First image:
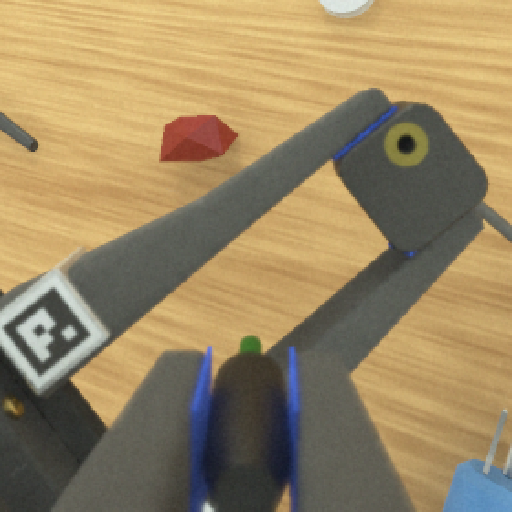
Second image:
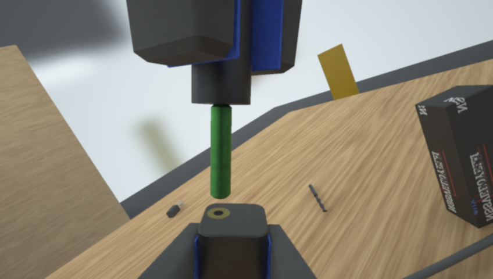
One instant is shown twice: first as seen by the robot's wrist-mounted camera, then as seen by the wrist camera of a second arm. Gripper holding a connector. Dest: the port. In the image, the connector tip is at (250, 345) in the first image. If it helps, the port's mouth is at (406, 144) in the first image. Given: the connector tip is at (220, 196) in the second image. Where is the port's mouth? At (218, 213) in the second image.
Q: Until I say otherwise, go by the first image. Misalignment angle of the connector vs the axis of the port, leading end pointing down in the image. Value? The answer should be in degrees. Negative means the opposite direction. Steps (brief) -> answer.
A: Leading end at (250, 345)
30 mm back along its center line: (248, 426)
If it were straight, that would be at (242, 431)
The difference has a component of 4.6 px up in the image
At about 7.65 px/mm, that's 4.6 / 7.65 = 0.6 mm
Its back end leans asin(0.6 / 30) = 1° that way, so its leading end points down in the image
Final answer: 1
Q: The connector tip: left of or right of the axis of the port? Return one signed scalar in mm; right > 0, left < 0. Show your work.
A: Leading end at (250, 345), port at (406, 144)
Gap along the axis ≈ 27.6 mm
Pushed straight in, it lands at (255, 297)
Its miss has a component of 151.2 px left
Scale that way ≈ 4.62 px/mm
Offset = 151.2 / 4.62 = 32.7 mm
Final answer: -32.7
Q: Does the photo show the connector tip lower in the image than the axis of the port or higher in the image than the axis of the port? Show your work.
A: Leading end at (250, 345), port at (406, 144)
Gap along the axis ≈ 27.6 mm
Pushed straight in, it lands at (255, 297)
Its miss has a component of 152.2 px down in the image
Scale that way ≈ 4.65 px/mm
Offset = 152.2 / 4.65 = 32.7 mm
Final answer: lower
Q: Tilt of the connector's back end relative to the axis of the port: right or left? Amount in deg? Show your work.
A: Leading end at (250, 345)
30 mm back along its center line: (248, 426)
If it were straight, that would be at (242, 431)
The difference has a component of 5.8 px right
At about 7.55 px/mm, that's 5.8 / 7.55 = 0.8 mm
Its back end leans asin(0.8 / 30) = 2° that way, so its leading end points left
Final answer: right, 2°
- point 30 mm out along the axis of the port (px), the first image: (438, 159)
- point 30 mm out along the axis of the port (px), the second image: (218, 142)
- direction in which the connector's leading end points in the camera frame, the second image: [-0.02, 0.99, 0.12]
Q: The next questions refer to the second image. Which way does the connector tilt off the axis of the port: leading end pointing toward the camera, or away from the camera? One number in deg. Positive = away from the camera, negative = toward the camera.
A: -2
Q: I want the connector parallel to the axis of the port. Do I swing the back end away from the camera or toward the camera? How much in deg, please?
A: toward, 2°
